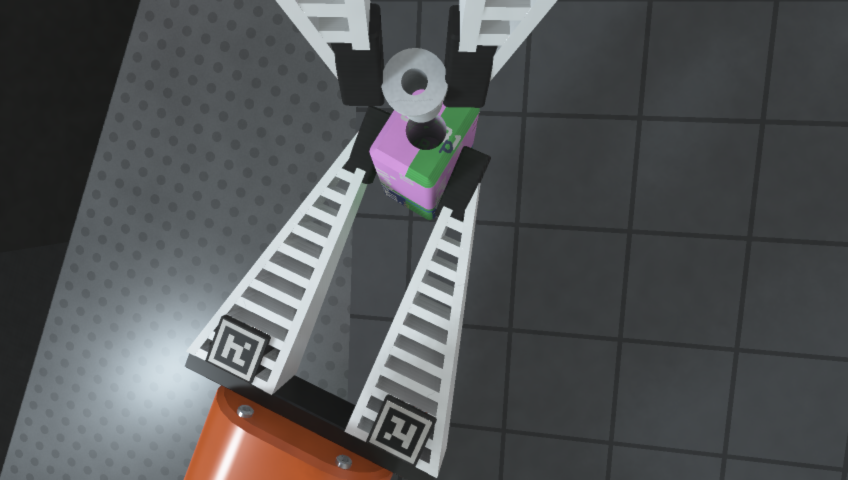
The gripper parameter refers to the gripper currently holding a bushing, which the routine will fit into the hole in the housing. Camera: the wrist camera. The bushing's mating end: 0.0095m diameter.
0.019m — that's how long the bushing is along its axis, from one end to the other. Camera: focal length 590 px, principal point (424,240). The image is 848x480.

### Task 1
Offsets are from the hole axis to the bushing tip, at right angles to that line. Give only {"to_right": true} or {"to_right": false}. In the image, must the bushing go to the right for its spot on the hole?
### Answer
{"to_right": true}
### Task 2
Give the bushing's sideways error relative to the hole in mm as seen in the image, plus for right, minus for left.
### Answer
-1 mm
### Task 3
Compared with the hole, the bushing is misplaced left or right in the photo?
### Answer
Left
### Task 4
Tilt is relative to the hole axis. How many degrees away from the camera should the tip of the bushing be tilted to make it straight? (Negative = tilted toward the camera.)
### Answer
-10.8°
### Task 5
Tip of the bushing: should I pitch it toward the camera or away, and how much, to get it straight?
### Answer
Toward, 10.8°
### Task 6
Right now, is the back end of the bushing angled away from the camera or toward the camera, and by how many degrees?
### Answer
Toward the camera, 10.8 degrees
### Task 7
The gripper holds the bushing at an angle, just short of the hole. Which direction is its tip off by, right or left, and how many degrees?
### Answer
Right, 3.3 degrees
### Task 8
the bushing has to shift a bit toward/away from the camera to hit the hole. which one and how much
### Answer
away, 3 mm
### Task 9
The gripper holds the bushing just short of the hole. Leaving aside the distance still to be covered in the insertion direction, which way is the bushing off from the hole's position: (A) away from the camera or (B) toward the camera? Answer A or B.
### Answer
B
